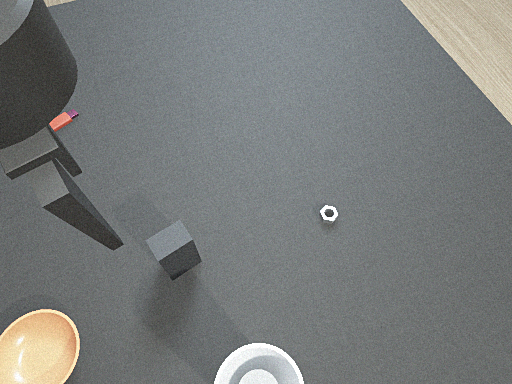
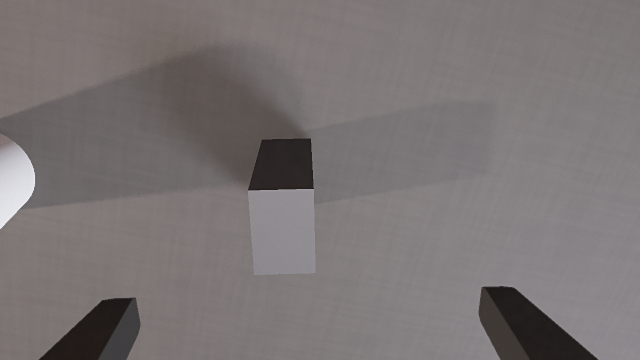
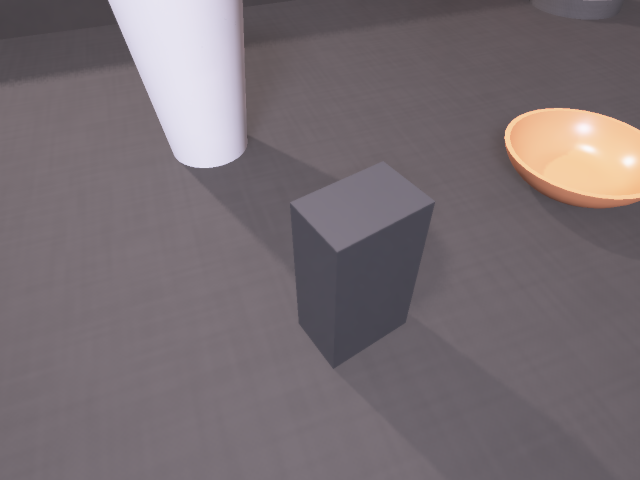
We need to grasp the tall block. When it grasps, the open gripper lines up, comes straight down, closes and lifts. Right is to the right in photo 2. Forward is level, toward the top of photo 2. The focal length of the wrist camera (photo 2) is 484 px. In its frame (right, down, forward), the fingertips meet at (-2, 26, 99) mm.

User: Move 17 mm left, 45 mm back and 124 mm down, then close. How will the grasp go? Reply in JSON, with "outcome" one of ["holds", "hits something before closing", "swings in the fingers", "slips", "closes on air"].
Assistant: {"outcome": "holds"}
